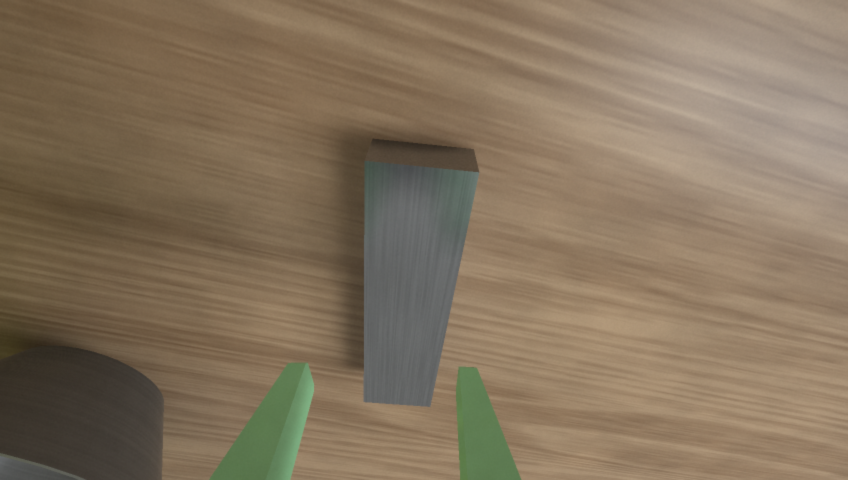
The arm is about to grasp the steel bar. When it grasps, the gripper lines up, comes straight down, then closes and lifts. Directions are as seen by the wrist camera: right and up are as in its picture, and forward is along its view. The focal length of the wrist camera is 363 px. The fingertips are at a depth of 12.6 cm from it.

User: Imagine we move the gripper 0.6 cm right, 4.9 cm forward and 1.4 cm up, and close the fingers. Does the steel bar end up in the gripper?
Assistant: Yes.

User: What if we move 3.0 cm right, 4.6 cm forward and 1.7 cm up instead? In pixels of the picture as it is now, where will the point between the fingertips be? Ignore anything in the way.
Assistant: [458, 303]

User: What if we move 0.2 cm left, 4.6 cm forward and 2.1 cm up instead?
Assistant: [390, 295]
